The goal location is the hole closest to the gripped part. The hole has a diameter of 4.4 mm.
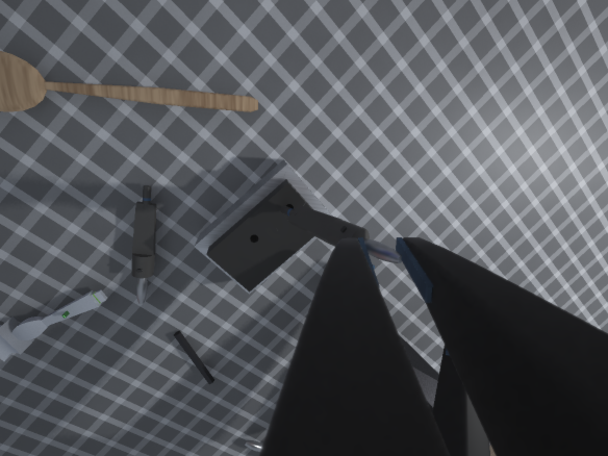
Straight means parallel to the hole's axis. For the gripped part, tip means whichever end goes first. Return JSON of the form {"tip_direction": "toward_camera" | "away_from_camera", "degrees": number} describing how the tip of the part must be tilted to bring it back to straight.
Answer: {"tip_direction": "away_from_camera", "degrees": 11}
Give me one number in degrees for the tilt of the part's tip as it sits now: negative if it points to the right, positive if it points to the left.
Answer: +27°
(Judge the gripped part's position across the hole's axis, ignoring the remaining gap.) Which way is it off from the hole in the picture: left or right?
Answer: Left
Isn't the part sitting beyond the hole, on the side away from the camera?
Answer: No
